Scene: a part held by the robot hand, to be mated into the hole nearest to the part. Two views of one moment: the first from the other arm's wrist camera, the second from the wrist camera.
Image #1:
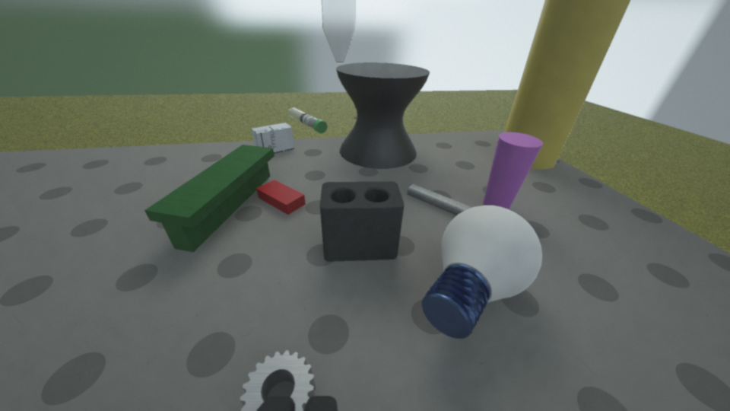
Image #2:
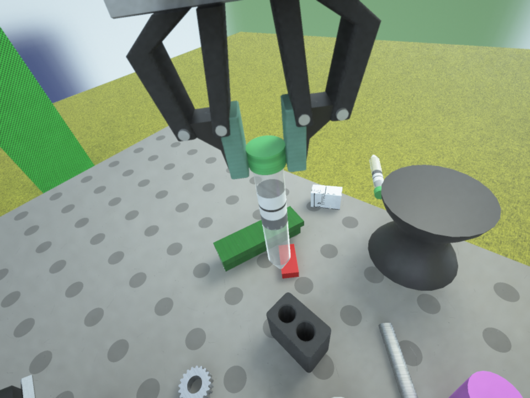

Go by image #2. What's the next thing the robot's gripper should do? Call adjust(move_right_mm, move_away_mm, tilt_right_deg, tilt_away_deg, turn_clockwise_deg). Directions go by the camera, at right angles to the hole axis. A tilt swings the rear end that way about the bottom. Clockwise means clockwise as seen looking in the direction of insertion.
adjust(0.1, -0.3, 0, 0, 0)
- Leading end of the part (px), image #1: [339, 62]
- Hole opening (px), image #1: [343, 195]
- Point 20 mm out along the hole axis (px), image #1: [342, 167]
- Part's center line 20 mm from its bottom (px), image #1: [338, 12]
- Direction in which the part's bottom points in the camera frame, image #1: [-0.03, 0.83, 0.56]
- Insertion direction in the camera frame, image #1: [-0.03, 0.83, 0.56]
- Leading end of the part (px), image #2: [280, 266]
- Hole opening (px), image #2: [286, 313]
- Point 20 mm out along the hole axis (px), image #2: [285, 303]
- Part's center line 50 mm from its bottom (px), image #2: [274, 220]
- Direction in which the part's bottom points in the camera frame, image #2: [0.11, 0.72, 0.68]
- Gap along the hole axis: 78.6 mm
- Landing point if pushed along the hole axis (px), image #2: [286, 313]
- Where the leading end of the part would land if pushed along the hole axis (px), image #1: [342, 194]
